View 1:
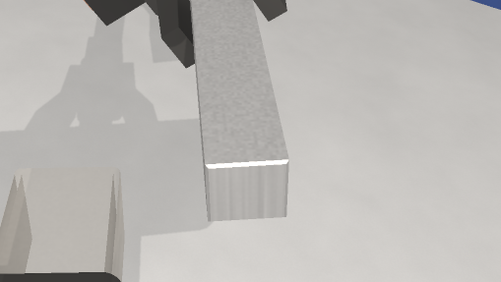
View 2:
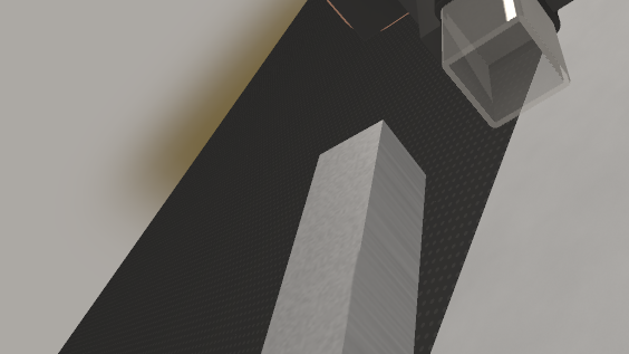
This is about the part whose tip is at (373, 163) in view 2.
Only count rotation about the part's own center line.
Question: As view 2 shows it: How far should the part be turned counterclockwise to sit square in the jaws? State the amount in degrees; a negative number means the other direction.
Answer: -31
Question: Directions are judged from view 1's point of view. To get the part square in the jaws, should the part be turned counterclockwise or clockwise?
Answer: Counterclockwise
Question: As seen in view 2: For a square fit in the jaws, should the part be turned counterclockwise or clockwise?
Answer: Clockwise
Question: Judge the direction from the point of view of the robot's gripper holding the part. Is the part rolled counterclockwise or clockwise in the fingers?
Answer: Counterclockwise
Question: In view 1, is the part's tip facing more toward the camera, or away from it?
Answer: Toward
